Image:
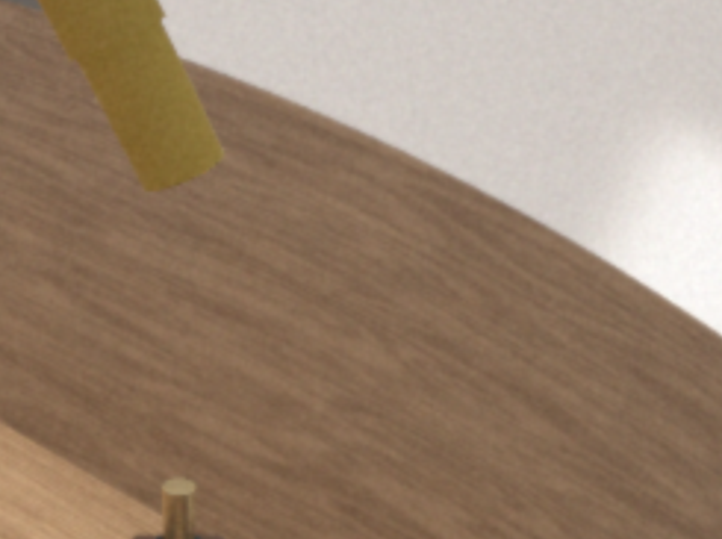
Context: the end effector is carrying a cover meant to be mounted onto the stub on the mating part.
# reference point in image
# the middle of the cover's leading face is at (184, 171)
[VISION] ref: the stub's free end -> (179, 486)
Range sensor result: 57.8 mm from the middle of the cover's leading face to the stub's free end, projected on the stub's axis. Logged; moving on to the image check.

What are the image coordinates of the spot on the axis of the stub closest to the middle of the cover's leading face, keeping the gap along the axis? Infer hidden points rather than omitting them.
(181, 170)

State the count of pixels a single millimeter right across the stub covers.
5.4

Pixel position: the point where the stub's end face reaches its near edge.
(179, 495)

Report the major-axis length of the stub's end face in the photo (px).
33 px

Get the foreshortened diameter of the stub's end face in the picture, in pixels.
17 px

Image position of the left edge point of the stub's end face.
(162, 486)

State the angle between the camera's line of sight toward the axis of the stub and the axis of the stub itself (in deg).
59.8 degrees

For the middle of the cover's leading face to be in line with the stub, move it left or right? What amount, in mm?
left, 0.4 mm

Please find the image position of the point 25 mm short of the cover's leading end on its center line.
(114, 30)

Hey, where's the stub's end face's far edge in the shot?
(179, 478)

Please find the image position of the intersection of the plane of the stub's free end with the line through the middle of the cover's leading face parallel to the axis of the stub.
(181, 490)

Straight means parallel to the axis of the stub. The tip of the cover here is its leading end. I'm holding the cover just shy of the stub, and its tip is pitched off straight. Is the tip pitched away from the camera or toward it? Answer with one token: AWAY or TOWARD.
AWAY

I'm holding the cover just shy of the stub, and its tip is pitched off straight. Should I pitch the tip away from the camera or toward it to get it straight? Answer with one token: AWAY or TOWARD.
TOWARD
